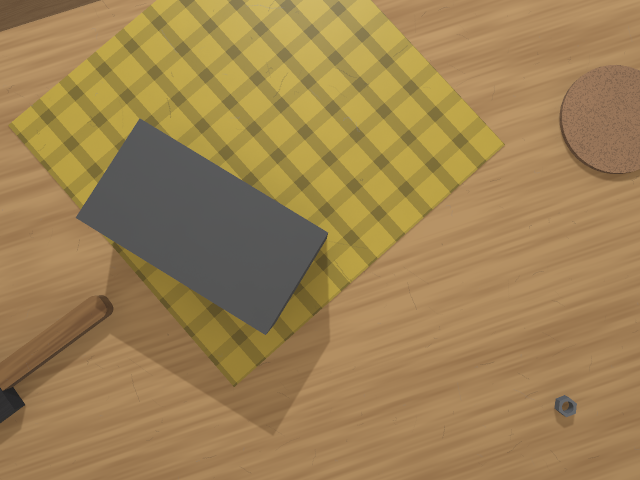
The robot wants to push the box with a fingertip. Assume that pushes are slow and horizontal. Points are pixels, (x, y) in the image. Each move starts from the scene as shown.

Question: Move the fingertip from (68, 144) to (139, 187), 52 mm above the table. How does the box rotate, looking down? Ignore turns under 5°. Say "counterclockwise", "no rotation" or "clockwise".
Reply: no rotation

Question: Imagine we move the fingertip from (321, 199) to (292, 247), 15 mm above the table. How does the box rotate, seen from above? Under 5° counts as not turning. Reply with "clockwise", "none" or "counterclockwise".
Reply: clockwise

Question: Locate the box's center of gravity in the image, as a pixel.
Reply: (212, 229)

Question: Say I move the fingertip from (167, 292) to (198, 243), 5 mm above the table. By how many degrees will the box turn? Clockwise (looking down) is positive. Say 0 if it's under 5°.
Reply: 9

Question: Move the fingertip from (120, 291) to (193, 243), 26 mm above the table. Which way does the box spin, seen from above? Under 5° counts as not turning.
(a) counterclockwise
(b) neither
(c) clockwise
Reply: b

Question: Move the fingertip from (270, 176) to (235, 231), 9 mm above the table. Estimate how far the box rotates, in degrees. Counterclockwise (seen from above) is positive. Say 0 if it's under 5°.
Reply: -15

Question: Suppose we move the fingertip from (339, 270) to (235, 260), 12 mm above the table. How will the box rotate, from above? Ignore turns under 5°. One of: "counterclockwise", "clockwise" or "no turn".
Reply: clockwise

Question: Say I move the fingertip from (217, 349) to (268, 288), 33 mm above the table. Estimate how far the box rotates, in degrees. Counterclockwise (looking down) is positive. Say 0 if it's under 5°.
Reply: 20

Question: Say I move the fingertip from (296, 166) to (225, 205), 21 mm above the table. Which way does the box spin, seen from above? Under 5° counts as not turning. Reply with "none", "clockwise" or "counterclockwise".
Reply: counterclockwise

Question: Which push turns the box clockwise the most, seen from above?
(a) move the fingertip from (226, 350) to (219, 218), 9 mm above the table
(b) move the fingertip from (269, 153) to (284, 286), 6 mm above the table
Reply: (b)

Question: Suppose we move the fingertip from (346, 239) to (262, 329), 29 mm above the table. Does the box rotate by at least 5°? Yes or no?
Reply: Yes
